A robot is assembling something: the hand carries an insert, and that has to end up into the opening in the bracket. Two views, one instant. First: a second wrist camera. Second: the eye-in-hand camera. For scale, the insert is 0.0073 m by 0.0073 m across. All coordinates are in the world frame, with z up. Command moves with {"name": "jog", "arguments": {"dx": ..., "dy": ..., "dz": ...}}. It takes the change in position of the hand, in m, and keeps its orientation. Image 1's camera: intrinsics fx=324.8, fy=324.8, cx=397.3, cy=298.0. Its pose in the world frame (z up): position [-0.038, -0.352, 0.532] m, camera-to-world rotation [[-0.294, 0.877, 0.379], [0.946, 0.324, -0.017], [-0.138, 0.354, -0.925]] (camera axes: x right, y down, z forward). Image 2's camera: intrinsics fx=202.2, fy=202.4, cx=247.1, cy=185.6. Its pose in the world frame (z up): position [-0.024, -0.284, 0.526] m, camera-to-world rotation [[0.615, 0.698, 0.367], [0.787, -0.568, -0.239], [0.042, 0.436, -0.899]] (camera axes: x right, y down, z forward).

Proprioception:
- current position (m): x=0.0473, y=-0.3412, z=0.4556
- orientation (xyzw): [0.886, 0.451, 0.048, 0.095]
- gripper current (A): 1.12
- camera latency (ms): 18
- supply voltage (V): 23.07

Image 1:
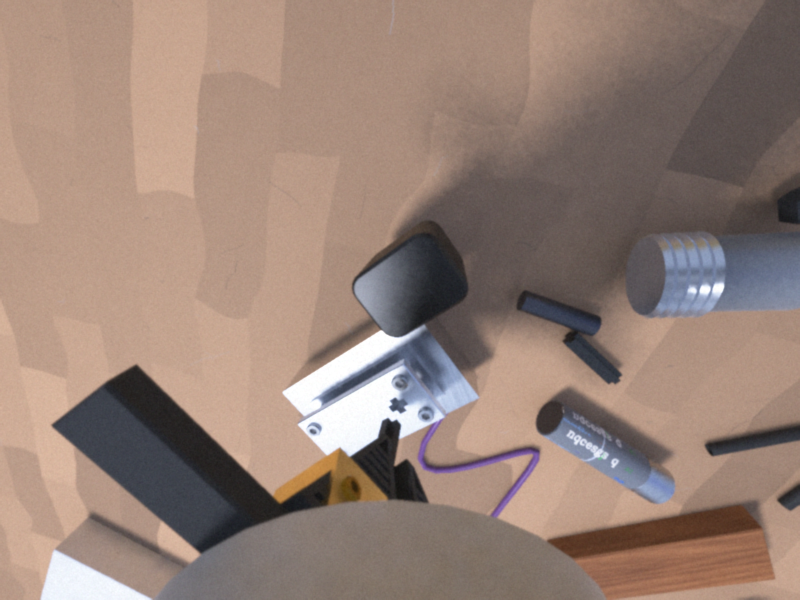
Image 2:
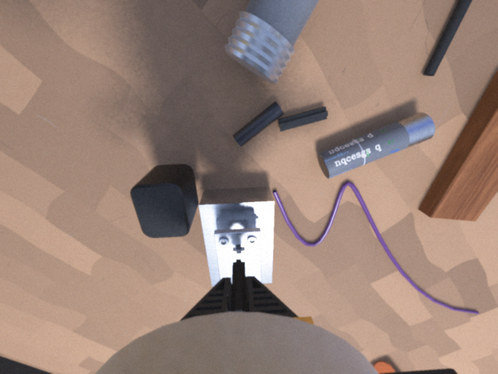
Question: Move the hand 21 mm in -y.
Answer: {"name": "jog", "arguments": {"dx": 0.0000, "dy": -0.0210, "dz": 0.0000}}
